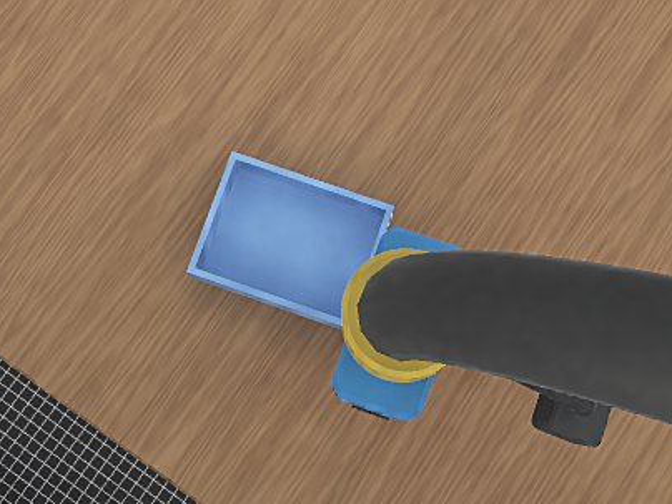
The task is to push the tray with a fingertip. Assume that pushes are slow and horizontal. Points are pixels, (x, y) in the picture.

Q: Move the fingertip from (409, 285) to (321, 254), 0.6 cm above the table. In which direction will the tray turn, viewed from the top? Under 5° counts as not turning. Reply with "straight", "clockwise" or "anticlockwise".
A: straight
